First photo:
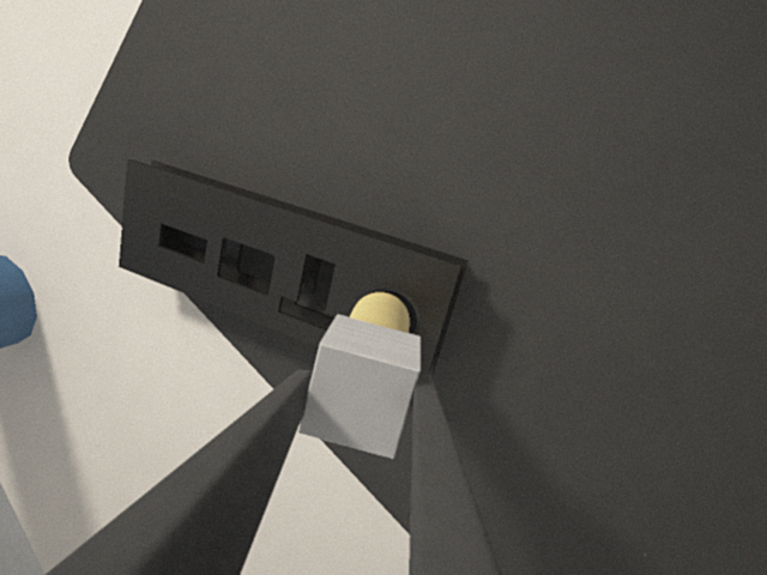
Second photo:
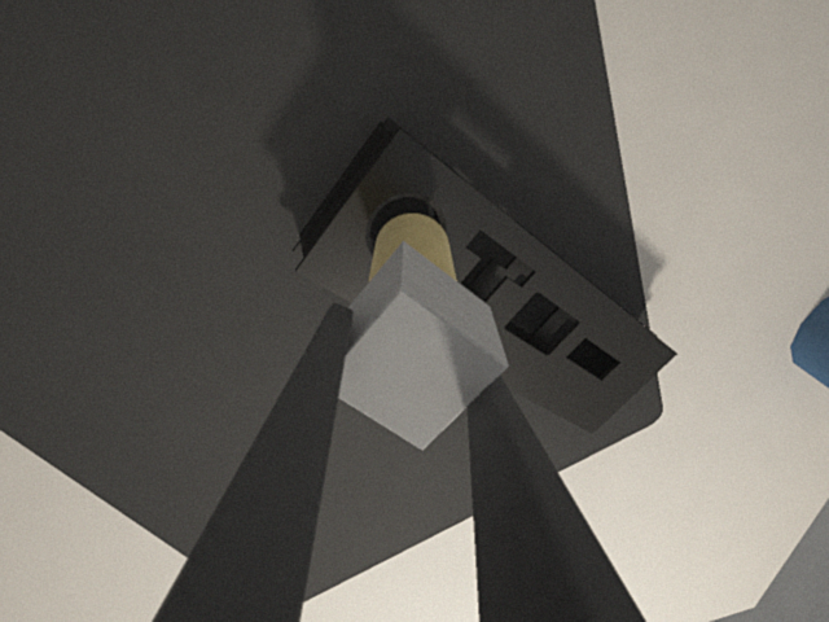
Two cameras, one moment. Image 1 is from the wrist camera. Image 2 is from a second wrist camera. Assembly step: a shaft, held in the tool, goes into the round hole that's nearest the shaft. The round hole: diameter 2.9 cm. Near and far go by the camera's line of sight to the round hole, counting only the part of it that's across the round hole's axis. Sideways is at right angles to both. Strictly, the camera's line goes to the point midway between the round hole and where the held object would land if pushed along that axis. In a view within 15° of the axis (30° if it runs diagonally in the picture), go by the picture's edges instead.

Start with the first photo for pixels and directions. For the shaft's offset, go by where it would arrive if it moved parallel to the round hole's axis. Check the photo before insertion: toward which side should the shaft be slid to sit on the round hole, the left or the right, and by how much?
The right, 1.1 mm

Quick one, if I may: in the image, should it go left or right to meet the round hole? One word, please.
right

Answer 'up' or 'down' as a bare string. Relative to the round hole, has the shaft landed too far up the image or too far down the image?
up

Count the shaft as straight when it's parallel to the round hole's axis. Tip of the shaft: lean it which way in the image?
Right

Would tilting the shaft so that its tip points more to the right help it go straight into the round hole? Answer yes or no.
yes
